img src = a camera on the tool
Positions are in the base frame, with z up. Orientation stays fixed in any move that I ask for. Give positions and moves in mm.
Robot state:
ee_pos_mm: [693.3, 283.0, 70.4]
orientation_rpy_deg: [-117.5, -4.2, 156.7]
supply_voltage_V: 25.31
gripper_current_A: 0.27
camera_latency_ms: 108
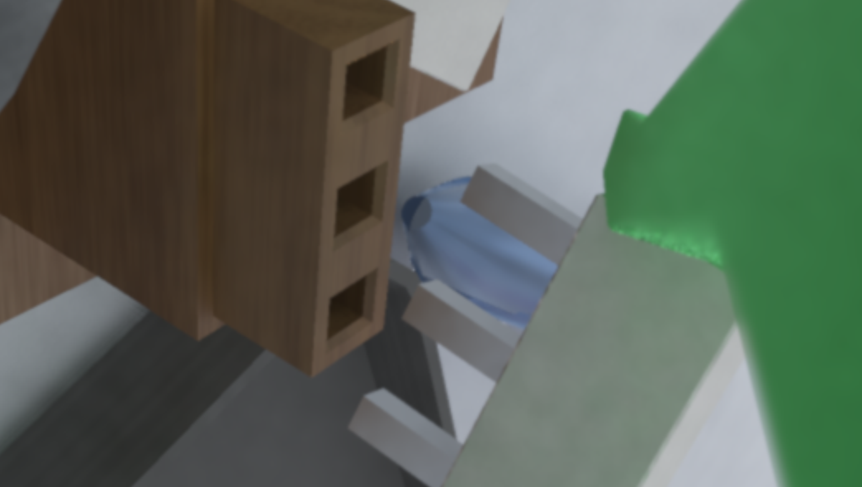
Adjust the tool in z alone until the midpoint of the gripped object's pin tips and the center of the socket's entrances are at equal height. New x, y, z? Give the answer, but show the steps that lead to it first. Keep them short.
Now at [693.3, 283.0, 70.4]
Move by [0.0, 0.0, -7.8]
x: 693.3 + 0.0 = 693.3
y: 283.0 + 0.0 = 283.0
z: 70.4 - 7.8 = 62.6
Answer: [693.3, 283.0, 62.6]
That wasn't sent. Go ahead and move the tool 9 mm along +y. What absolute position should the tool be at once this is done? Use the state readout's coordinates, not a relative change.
[693.3, 292.0, 70.4]
